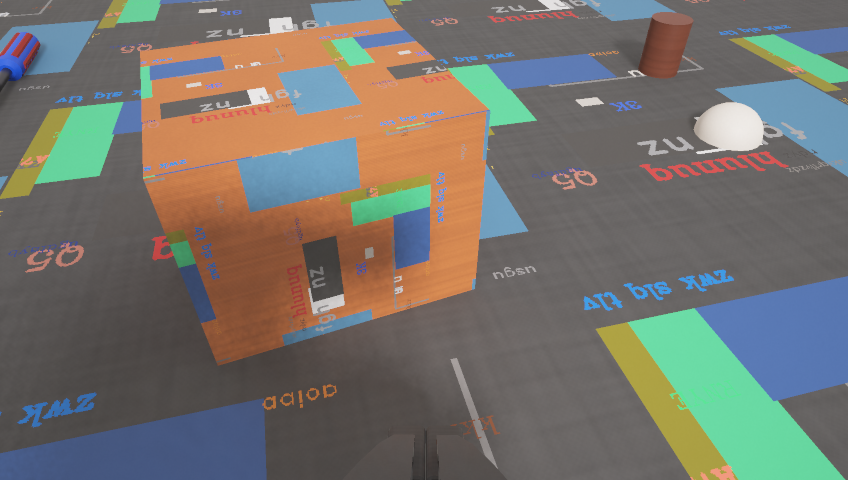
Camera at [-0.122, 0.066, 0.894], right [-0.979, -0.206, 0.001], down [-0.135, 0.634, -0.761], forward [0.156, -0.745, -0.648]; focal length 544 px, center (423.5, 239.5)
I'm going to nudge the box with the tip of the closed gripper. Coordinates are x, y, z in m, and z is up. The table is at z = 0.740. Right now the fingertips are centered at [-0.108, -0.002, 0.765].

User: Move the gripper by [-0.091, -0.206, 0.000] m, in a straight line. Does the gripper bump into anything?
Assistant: No
